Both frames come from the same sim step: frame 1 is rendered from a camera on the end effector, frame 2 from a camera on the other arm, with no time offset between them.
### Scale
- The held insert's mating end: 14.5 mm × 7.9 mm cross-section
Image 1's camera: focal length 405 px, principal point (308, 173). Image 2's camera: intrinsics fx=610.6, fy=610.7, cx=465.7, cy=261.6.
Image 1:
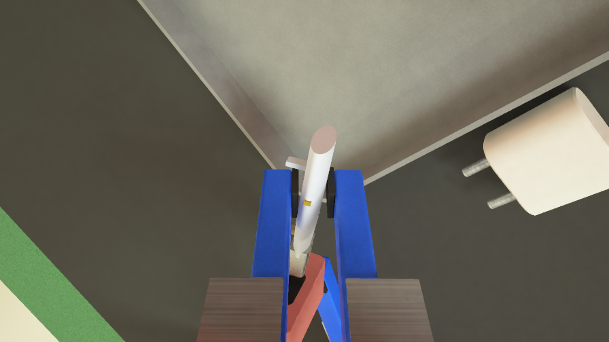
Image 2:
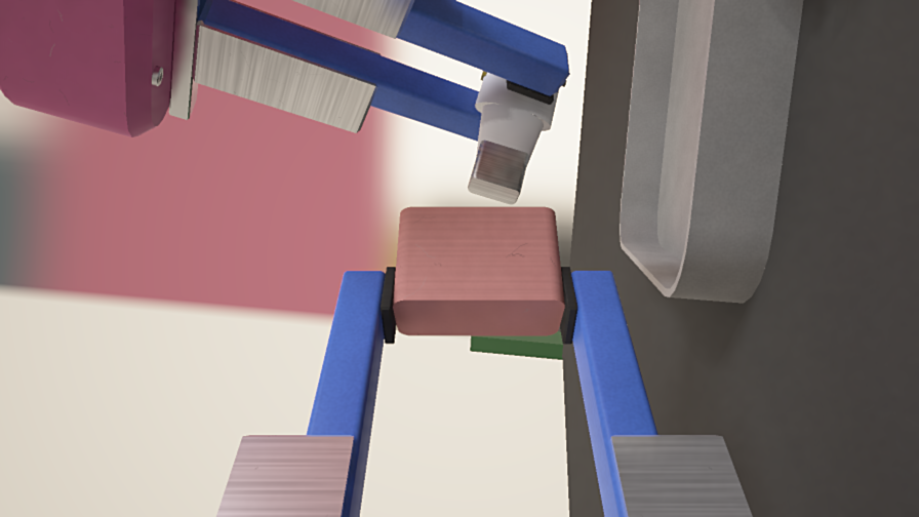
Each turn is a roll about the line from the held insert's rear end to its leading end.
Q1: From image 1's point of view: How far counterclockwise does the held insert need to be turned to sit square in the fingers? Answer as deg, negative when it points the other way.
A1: 12.7
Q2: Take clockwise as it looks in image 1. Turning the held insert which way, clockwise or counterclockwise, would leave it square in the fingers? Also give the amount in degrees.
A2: counterclockwise, 12.7°
